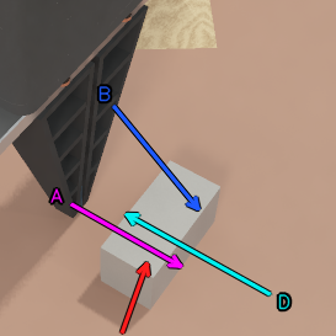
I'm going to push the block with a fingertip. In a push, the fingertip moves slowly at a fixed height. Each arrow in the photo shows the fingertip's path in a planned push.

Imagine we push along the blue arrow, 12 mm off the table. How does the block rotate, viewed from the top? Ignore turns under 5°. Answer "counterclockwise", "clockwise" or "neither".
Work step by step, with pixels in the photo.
The push goes from [114, 106] to [197, 208].
In the photo, it goes mostly down.
The center of mass is at [160, 233].
The push's line passes right of the center of mass.
Pushing down, right of the center of mass, turns it clockwise.
Answer: clockwise
